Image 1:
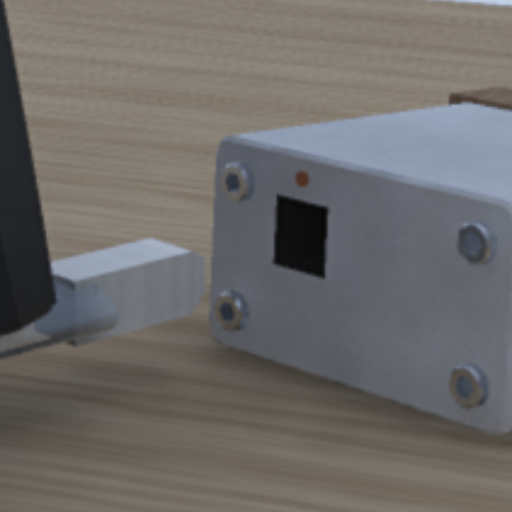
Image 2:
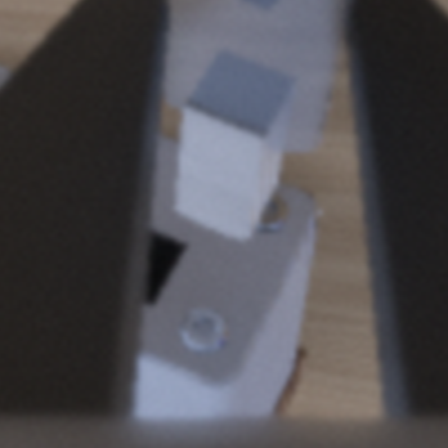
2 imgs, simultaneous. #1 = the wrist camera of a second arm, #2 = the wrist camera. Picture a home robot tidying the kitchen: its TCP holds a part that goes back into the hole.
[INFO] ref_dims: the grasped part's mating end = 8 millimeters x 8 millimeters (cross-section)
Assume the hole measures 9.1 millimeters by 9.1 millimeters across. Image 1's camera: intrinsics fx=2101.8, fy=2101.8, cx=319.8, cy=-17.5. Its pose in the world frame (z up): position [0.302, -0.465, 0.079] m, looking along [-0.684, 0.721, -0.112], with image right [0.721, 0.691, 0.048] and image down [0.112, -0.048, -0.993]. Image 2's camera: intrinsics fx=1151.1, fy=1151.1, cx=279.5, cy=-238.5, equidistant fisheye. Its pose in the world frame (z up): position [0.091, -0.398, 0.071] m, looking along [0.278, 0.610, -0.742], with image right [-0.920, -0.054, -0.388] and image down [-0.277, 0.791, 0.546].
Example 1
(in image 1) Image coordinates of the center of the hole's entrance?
(300, 236)
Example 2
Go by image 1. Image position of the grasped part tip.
(193, 270)
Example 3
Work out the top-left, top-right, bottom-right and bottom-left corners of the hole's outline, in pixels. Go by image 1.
(276, 194), (328, 207), (324, 279), (273, 264)
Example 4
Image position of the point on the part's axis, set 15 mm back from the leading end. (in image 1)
(98, 294)
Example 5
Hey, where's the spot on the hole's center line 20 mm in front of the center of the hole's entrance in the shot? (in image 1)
(182, 259)
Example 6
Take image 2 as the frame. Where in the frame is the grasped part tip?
(224, 215)
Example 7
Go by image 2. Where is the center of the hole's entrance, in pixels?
(135, 260)
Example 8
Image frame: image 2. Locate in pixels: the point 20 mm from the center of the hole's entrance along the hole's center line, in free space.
(126, 168)
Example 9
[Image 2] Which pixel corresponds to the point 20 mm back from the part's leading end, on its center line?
(240, 103)
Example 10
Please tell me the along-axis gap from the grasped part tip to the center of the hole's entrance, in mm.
10
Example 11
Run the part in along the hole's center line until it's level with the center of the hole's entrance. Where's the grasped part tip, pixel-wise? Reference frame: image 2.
(222, 257)
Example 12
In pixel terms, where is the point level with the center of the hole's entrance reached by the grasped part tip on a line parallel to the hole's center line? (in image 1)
(250, 258)
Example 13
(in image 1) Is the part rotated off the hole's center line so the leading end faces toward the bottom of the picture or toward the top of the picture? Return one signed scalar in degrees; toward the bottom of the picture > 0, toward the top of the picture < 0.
-3
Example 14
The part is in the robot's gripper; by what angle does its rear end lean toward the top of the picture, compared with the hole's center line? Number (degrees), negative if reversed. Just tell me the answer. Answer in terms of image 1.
-3
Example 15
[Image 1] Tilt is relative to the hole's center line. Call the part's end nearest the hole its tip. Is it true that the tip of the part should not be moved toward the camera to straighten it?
Yes
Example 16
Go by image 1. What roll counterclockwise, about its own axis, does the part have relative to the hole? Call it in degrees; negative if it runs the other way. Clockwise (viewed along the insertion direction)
0
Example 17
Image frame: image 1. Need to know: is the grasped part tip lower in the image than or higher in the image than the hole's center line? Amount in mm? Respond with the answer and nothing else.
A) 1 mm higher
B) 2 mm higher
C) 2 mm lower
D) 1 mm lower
C
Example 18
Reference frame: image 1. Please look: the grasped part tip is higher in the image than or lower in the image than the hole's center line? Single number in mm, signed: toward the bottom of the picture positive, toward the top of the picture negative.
+2
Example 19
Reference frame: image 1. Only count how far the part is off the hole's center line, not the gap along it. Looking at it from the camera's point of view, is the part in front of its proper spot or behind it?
behind
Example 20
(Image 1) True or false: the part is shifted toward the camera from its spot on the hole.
False
